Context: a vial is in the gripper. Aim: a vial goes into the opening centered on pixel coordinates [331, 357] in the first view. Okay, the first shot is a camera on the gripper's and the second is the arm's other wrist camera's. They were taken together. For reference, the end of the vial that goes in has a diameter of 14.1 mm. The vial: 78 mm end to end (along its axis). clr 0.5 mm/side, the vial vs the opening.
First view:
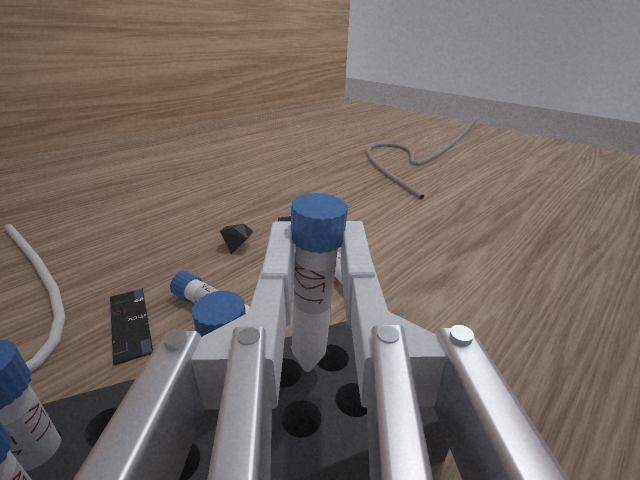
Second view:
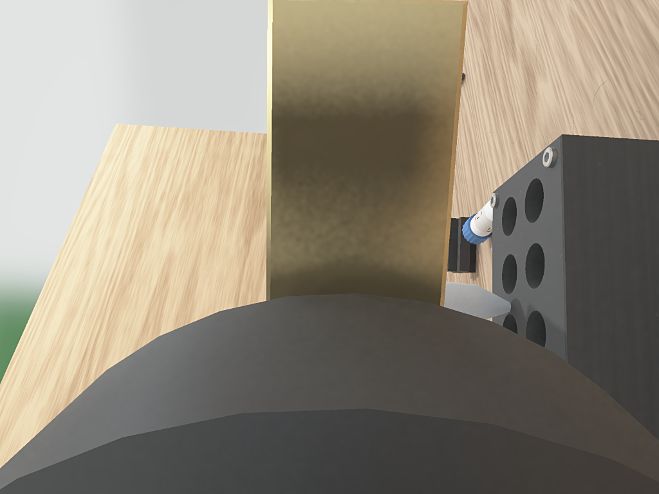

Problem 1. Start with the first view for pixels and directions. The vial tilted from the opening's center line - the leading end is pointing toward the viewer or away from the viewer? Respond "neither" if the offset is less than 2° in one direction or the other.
neither
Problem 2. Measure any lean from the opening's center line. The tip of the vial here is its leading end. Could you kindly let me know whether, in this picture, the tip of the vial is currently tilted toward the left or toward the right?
The tip is tilted toward the left.
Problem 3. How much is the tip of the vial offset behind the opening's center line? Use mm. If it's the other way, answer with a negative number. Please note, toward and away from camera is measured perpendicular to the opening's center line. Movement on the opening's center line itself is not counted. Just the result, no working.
-7.3
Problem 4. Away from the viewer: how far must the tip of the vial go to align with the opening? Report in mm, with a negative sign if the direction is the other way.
7.3
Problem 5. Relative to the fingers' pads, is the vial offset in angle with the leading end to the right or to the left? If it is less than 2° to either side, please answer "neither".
Left
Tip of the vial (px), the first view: (307, 368)
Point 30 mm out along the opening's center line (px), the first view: (335, 306)
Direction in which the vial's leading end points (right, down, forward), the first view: [-0.07, 0.84, 0.54]
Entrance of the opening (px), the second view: (509, 274)
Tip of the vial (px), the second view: (508, 307)
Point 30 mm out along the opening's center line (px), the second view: (429, 269)
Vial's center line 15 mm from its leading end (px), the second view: (468, 303)
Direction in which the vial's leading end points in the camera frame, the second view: [0.99, 0.10, 0.04]
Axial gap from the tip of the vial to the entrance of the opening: 1.1 mm
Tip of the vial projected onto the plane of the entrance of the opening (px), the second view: (511, 307)
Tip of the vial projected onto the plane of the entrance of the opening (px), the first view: (307, 370)
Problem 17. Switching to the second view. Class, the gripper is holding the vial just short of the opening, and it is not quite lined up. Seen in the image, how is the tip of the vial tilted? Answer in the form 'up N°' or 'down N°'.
down 2°
